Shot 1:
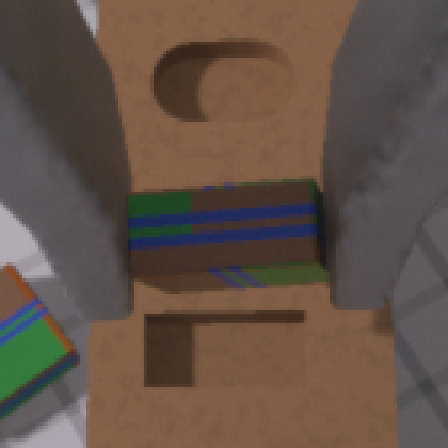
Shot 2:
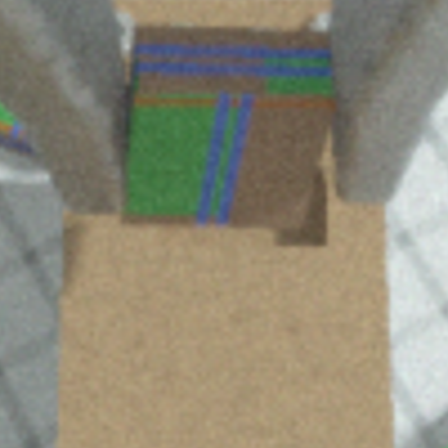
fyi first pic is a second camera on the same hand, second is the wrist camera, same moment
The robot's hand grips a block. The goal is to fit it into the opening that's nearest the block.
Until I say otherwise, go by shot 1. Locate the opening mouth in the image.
(224, 348)
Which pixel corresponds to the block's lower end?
(250, 250)
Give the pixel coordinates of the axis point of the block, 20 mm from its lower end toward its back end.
(225, 231)
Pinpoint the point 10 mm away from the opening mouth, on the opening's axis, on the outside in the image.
(221, 324)
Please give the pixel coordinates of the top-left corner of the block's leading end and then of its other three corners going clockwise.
(169, 222), (327, 210), (332, 278), (173, 290)
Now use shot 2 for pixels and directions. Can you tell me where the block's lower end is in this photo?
(209, 194)
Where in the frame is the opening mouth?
(241, 207)
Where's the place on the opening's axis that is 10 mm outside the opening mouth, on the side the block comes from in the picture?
(243, 180)
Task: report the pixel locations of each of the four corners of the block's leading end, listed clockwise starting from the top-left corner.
(122, 162), (291, 165), (297, 226), (123, 224)
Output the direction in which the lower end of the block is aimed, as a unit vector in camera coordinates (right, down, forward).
[-0.11, 0.57, 0.82]
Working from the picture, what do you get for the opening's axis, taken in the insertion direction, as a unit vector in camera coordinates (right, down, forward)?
[-0.01, 0.35, 0.94]
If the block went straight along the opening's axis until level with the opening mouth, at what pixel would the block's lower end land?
(209, 250)
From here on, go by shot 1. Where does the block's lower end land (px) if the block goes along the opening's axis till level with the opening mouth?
(255, 307)
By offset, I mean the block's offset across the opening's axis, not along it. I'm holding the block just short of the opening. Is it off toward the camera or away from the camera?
It's off away from the camera.
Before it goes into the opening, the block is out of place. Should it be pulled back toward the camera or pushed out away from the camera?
Pulled back
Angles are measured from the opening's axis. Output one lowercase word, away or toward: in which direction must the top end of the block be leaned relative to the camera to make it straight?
away
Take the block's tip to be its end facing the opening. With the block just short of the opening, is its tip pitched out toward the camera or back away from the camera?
Back away from the camera
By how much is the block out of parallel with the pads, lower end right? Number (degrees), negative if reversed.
7.8
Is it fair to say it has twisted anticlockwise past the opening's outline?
Yes
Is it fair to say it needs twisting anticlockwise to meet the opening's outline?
No
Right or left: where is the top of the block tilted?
left
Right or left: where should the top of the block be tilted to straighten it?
right
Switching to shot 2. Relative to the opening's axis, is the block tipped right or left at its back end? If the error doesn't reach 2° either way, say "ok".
Right
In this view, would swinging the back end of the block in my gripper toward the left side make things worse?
No
